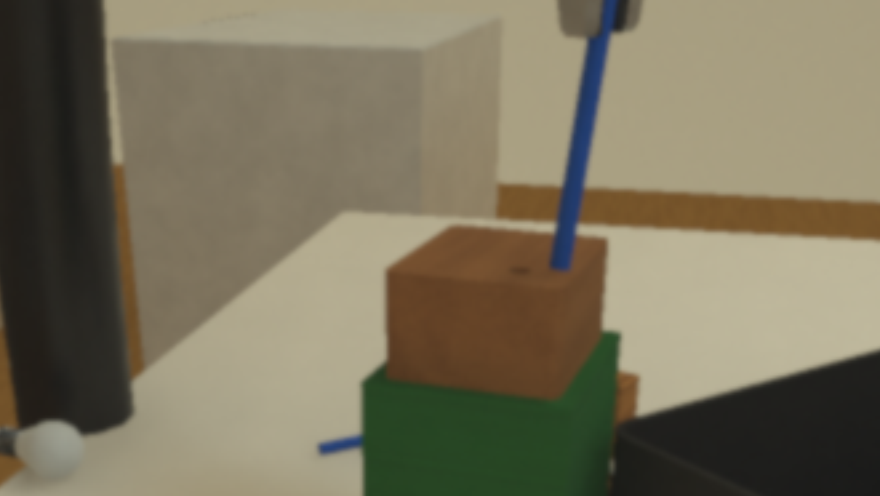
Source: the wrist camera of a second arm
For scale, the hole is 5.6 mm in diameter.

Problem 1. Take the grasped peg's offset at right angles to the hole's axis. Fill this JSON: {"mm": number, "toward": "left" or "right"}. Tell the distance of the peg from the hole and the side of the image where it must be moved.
{"mm": 10.0, "toward": "left"}
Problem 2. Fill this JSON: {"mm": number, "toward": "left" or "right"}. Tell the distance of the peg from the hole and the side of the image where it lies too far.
{"mm": 10.0, "toward": "right"}
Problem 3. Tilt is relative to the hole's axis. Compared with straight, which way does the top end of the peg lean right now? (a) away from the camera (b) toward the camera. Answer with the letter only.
a
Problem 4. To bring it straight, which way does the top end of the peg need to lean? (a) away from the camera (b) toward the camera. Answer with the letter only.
b
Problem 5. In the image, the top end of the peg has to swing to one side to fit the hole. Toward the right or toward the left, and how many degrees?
Toward the left, 7°
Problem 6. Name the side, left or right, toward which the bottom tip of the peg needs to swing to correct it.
right
